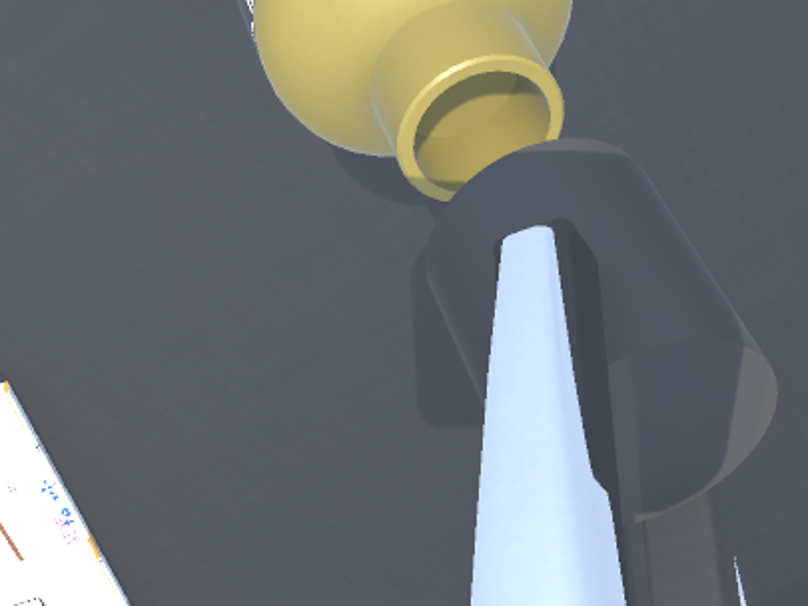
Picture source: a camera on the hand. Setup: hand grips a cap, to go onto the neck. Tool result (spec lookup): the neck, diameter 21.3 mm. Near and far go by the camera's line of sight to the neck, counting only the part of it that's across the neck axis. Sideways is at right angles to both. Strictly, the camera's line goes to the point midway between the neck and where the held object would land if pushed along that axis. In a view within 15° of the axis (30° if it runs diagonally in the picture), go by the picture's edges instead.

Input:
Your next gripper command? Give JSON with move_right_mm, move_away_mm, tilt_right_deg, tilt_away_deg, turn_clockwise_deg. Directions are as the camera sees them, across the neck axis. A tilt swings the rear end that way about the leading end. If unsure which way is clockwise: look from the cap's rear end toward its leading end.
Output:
{"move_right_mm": -0.1, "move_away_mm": 0.1, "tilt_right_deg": 0, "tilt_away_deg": 0, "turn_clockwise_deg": 0}

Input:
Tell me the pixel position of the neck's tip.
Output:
(482, 134)

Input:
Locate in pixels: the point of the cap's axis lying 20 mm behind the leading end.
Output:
(606, 360)

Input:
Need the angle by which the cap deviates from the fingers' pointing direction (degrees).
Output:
19°

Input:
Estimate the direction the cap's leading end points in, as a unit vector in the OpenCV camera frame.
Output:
[-0.28, -0.73, 0.63]

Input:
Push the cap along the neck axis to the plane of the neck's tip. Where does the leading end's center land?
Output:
(482, 132)

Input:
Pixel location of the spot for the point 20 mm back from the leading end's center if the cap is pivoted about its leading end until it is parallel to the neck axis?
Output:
(606, 360)
